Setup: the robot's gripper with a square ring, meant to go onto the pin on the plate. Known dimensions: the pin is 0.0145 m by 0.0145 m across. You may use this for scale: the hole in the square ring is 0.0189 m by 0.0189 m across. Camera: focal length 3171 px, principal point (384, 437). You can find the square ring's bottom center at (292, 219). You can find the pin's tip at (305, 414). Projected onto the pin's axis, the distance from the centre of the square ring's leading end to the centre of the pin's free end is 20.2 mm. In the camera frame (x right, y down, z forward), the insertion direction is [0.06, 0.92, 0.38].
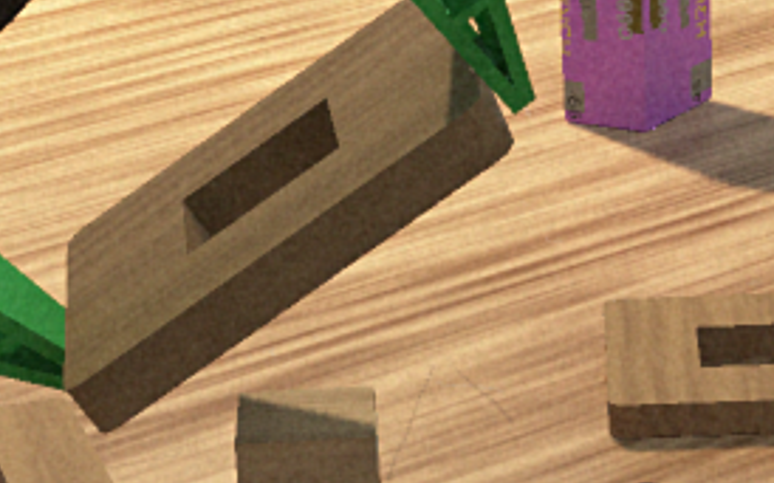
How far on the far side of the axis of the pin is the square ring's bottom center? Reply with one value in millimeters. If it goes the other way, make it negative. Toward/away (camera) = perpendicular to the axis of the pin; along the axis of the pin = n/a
4.1

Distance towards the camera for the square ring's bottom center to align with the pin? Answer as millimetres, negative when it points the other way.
4.1

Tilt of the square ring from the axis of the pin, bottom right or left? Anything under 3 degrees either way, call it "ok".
Right

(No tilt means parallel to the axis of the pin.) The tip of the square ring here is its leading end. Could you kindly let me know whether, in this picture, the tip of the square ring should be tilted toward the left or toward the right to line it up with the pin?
The tip should be tilted toward the left.

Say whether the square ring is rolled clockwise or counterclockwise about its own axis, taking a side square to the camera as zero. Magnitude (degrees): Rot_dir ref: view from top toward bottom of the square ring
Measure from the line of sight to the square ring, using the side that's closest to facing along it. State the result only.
Clockwise, 8 degrees

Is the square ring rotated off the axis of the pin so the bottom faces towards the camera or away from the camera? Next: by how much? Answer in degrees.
Away, 1 degree

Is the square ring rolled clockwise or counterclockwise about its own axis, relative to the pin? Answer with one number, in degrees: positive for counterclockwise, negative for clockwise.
5

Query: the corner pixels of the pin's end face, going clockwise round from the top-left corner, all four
(239, 393), (374, 385), (375, 436), (234, 444)

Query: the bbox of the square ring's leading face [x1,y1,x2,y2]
[100, 21, 518, 441]

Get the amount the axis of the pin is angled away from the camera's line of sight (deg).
68 degrees

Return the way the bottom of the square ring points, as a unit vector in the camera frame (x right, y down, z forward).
[0.57, 0.74, 0.34]

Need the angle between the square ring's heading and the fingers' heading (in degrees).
43 degrees

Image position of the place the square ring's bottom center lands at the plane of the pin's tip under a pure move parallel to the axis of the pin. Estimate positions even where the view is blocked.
(305, 400)

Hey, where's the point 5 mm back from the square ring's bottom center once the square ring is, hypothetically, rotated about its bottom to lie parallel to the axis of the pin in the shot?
(289, 173)
